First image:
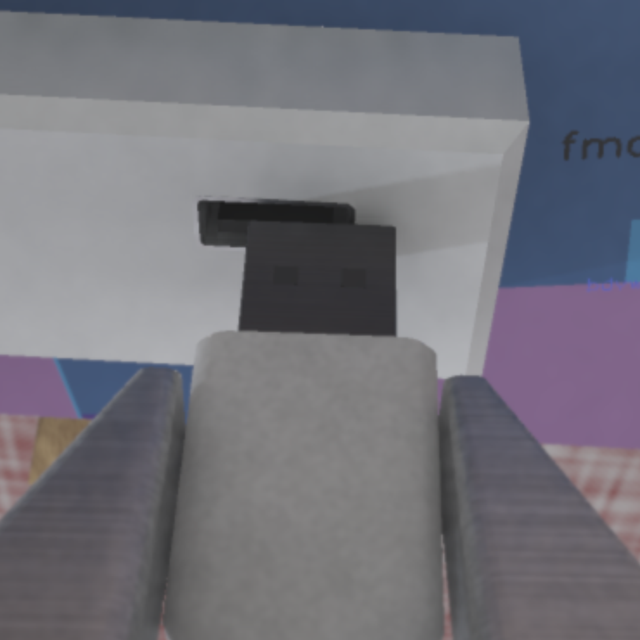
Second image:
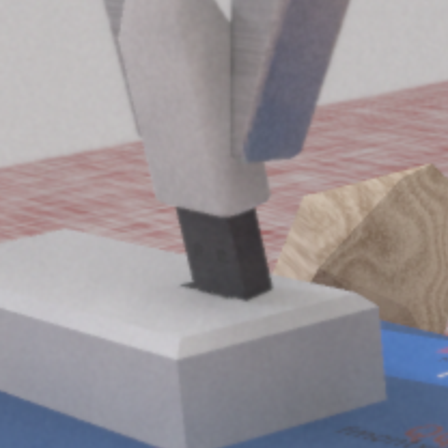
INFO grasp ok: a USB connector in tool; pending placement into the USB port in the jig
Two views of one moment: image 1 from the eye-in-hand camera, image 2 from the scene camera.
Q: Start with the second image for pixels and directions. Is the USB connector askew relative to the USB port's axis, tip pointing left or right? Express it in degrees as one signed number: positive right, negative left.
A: 7

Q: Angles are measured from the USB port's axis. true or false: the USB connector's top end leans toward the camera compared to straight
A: true

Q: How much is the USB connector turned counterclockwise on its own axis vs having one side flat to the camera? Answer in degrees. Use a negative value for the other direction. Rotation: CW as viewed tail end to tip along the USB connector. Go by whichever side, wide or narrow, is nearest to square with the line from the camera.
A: 31

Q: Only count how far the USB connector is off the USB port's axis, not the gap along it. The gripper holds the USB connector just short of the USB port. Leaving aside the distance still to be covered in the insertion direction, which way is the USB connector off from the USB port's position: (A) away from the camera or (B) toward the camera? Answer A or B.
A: B

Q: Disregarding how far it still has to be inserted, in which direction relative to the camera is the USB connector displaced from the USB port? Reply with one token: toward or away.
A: toward

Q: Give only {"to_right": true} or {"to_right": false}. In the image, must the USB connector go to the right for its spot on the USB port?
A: {"to_right": false}

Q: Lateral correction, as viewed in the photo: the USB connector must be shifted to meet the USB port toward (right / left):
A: Left
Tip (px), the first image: (322, 238)
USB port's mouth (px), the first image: (273, 226)
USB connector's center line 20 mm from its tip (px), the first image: (312, 452)
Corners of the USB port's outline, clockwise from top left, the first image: (196, 199), (350, 207), (348, 252), (200, 244)
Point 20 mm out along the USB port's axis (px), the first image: (249, 413)
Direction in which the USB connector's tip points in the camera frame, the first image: [0.03, -0.81, 0.58]
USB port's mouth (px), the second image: (219, 288)
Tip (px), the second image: (233, 288)
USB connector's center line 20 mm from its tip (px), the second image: (199, 140)
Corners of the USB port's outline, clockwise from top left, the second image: (177, 285), (209, 277), (263, 290), (231, 298)
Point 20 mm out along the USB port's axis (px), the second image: (204, 135)
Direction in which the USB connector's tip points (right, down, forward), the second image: [0.22, 0.92, 0.32]
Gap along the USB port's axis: 0.6 mm
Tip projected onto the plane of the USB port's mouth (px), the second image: (233, 293)
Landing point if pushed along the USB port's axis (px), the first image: (322, 234)

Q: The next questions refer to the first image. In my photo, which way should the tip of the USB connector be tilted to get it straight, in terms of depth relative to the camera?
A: Away from the camera

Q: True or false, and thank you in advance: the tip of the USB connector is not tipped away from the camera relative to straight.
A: True
